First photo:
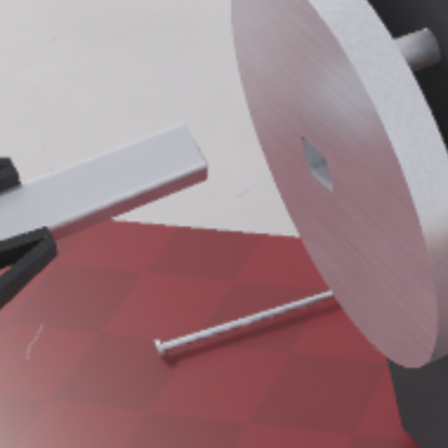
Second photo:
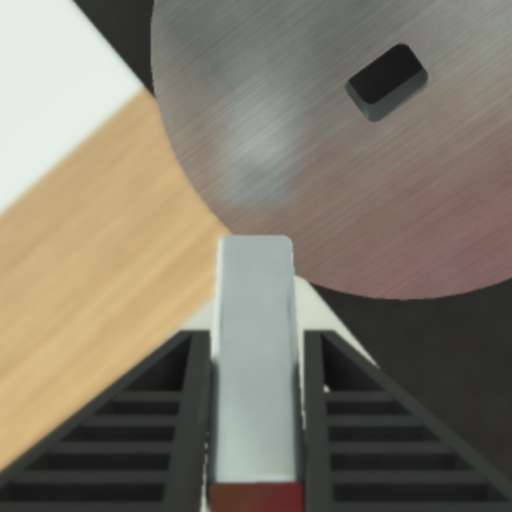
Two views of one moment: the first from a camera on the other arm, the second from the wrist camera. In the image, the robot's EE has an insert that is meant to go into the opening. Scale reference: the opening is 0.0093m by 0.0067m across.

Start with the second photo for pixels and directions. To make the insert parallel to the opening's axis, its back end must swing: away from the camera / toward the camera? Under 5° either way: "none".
none

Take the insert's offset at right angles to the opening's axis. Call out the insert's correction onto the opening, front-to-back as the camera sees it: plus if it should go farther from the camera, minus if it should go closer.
-16.4 mm

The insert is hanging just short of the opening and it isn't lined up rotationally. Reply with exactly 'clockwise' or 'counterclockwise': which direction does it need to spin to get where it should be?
counterclockwise

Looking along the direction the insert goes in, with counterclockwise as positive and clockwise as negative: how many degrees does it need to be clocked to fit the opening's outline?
37.2°
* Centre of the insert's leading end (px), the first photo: (196, 150)
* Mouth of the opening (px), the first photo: (317, 164)
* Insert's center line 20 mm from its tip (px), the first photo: (82, 195)
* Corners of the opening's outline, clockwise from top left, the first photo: (299, 133), (325, 158), (334, 194), (308, 169)
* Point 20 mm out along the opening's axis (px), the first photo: (199, 209)
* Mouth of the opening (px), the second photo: (387, 83)
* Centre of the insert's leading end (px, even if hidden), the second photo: (255, 257)
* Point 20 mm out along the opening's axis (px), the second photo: (401, 139)
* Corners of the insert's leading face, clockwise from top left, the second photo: (221, 237), (288, 236), (288, 277), (222, 278)
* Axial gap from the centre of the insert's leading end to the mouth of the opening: 11.7 mm
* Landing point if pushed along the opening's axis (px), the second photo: (256, 219)
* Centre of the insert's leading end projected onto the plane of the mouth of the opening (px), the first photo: (260, 127)

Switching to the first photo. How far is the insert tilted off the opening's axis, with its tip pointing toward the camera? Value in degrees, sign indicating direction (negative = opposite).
1.0

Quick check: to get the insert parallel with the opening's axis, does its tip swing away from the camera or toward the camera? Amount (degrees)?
1.0° away
